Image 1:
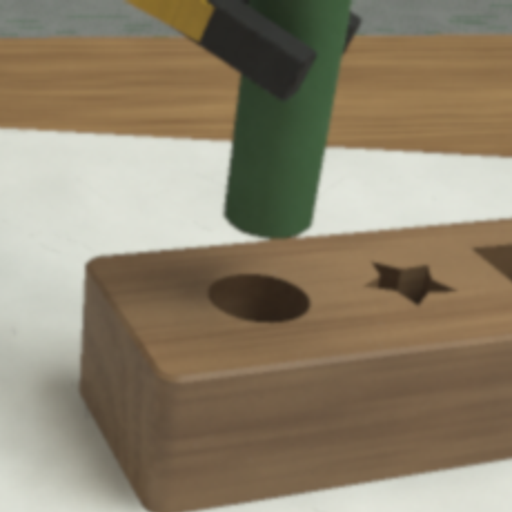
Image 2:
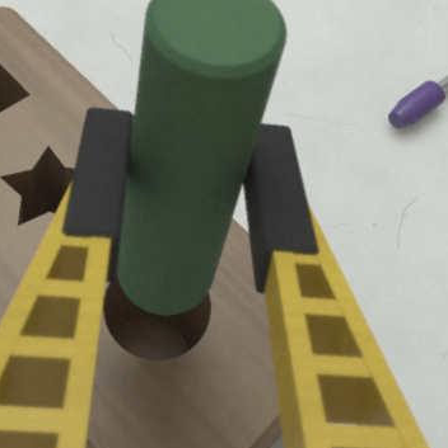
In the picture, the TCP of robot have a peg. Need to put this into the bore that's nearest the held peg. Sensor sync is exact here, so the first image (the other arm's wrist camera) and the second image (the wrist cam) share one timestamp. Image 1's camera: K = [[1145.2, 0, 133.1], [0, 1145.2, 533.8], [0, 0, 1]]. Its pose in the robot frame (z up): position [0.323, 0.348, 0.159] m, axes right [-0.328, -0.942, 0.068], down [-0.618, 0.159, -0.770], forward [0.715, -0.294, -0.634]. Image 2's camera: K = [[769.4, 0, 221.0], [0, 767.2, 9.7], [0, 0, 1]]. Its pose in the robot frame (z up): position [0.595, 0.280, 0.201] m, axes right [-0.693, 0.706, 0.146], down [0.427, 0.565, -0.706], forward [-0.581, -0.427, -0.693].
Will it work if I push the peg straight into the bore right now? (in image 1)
Yes. It's lined up and straight, so slide it straight in.
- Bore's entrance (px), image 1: (259, 297)
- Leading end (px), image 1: (266, 222)
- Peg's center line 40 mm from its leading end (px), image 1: (295, 31)
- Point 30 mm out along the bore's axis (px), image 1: (278, 170)
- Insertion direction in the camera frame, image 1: [-0.07, 0.77, 0.63]
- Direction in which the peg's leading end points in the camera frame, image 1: [-0.07, 0.77, 0.64]
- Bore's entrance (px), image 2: (157, 305)
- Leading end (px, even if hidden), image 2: (165, 269)
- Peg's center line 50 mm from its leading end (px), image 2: (196, 120)
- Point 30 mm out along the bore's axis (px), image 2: (171, 236)
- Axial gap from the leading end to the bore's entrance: 18 mm
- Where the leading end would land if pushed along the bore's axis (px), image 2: (157, 308)
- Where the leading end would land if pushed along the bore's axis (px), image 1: (255, 296)
